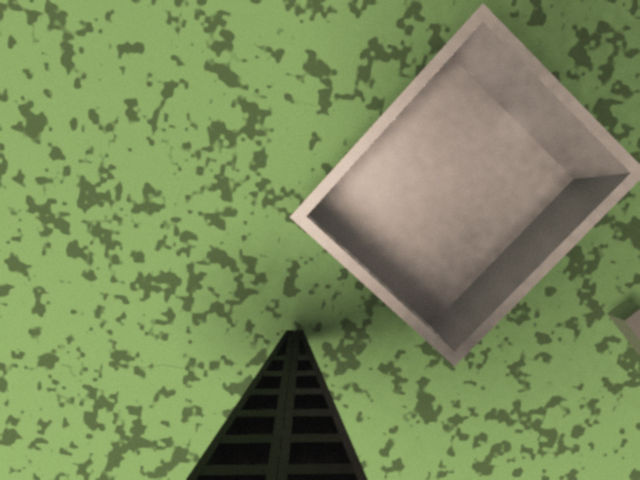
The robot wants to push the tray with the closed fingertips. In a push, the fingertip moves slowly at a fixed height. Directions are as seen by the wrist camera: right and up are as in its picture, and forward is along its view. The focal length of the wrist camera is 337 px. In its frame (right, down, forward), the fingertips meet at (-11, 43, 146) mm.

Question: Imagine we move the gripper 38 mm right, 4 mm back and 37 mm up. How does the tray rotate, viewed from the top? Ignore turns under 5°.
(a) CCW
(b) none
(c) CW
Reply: b

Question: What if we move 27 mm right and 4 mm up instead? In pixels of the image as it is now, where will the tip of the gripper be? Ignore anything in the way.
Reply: (357, 330)

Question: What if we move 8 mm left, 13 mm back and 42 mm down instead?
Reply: (273, 455)
